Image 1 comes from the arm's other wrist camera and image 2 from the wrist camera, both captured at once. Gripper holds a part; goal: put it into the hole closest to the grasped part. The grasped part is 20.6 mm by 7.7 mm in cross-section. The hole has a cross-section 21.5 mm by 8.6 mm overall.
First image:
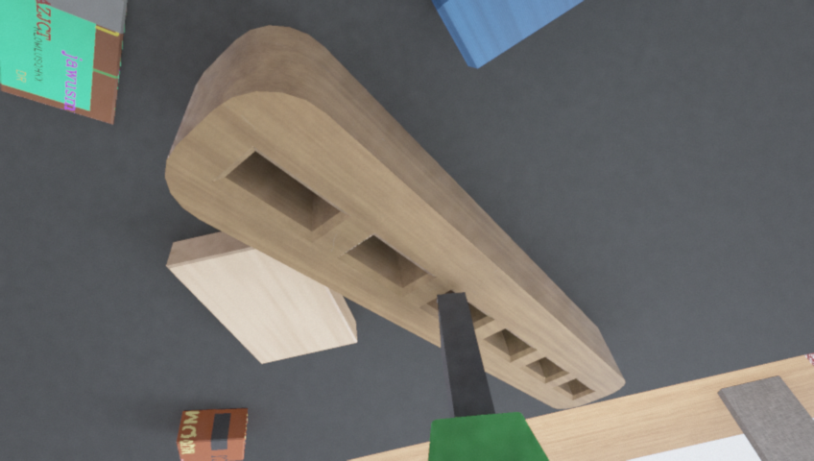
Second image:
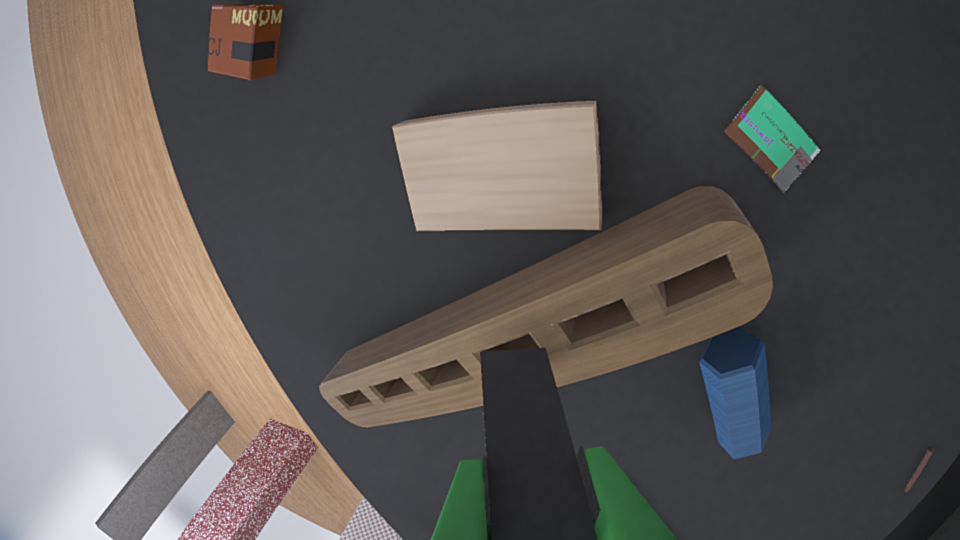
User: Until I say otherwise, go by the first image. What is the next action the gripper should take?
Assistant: Swing the part's back end 2° to the right and 21° further from the camera, pivoting on its tip. Twist it 34° anticlockwise, as seen from its back end. Move the part 2.4 mm to the right and 2.9 mm further from the camera. Then guide it straight in.
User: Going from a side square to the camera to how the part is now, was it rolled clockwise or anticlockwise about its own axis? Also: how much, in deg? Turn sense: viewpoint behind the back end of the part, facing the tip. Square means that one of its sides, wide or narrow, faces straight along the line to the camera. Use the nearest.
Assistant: clockwise, 6°
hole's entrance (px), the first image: [458, 313]
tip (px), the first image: [452, 323]
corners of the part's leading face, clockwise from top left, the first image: [436, 294], [465, 291], [467, 349], [441, 352]
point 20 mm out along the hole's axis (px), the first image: [476, 380]
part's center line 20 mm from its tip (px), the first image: [462, 377]
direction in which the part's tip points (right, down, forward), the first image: [-0.04, -0.44, 0.90]
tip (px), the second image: [512, 359]
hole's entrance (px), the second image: [508, 355]
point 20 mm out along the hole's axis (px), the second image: [491, 400]
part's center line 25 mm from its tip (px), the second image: [522, 417]
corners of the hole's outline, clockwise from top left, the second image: [476, 354], [528, 336], [542, 355], [491, 371]
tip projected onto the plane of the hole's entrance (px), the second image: [516, 350]
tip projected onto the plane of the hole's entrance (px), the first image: [449, 310]
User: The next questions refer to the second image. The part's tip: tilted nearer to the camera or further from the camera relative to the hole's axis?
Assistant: further
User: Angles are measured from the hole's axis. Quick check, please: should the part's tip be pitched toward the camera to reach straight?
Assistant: Yes
